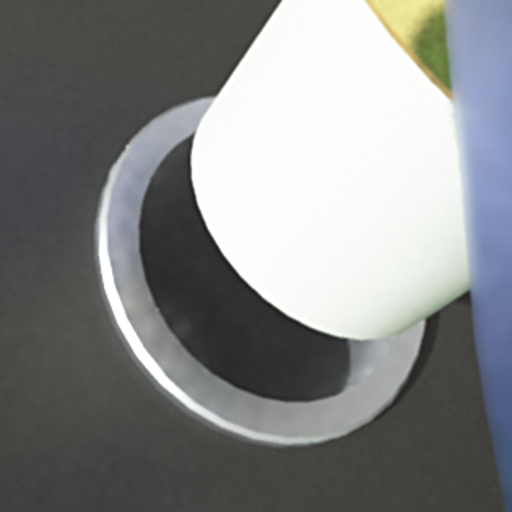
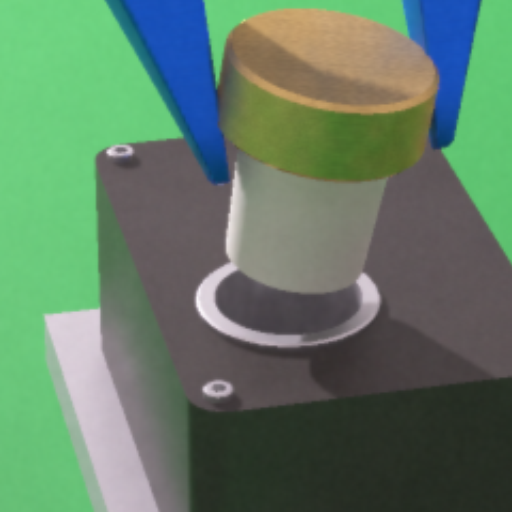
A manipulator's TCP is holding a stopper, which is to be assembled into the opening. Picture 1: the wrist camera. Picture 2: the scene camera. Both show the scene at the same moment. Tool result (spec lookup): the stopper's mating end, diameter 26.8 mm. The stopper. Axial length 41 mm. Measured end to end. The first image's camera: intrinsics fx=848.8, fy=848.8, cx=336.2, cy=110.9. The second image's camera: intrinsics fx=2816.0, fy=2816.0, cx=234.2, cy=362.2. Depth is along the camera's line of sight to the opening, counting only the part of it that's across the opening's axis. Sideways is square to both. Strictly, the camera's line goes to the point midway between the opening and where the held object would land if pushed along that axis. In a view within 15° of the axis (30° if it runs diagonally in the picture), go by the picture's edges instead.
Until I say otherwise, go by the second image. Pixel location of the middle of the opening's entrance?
(288, 296)
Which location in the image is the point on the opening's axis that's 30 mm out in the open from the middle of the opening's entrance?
(289, 149)
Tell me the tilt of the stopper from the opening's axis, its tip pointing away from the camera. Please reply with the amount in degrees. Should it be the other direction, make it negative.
1
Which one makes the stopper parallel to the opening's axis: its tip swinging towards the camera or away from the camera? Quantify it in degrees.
1 deg towards
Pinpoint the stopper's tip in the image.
(294, 256)
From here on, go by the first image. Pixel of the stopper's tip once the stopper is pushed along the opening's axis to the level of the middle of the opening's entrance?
(280, 238)
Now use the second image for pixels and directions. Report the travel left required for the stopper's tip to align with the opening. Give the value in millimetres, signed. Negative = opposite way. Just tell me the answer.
1
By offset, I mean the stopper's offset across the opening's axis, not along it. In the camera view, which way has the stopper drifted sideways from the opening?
To the right
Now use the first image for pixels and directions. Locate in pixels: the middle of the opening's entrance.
(281, 250)
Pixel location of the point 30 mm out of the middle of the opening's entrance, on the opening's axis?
(496, 80)
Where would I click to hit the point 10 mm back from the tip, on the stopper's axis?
(395, 132)
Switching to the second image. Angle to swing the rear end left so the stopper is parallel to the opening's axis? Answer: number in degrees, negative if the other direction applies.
9
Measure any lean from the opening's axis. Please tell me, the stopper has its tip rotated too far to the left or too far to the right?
Too far to the left.
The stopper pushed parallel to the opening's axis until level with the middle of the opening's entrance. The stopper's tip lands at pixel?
(294, 295)
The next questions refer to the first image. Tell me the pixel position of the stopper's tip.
(326, 201)
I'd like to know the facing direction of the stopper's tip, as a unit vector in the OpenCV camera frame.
[-0.55, 0.60, 0.59]
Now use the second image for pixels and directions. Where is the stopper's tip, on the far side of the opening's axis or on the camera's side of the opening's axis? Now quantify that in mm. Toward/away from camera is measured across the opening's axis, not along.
0 mm
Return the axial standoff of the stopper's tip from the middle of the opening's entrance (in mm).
8
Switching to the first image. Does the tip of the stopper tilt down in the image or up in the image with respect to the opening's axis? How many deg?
4 deg down
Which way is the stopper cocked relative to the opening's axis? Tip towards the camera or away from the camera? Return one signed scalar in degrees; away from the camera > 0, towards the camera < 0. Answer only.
-8
